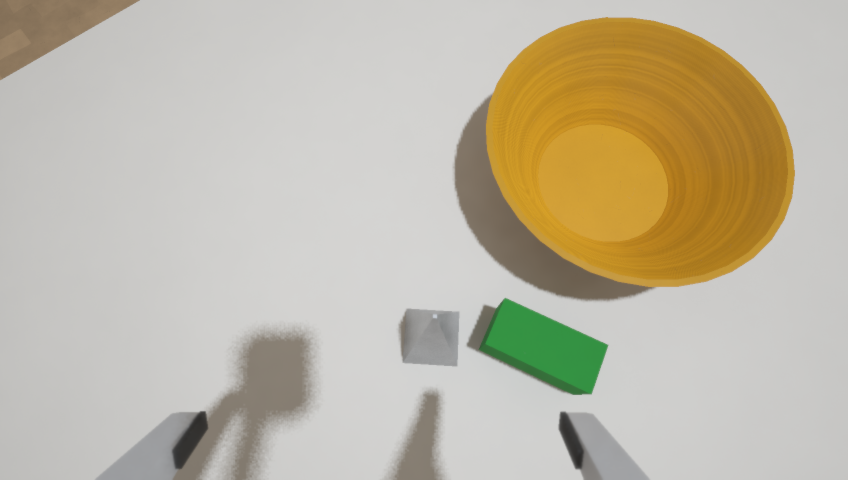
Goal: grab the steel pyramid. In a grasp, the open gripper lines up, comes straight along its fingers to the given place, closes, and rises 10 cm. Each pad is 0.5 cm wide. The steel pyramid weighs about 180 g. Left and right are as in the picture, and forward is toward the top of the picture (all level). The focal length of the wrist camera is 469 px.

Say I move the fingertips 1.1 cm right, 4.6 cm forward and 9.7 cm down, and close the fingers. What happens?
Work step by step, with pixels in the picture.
Open fingertips: (329, 312) and (517, 312)
Their height above the table: 4.0 cm
Way in: clear.
The fingers overlap it by 2.1 cm from their tips.
Width at the pads: 1.4 cm
Once gripped, the pads press on it about 10° from head-on.
Weight: about 180 g
Center of mass: (432, 332)
The pads can hold that.
Answer: It's held firmly, and lifts cleanly.

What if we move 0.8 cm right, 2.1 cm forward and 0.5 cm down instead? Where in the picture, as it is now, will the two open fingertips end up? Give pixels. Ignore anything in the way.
(253, 341) and (573, 341)
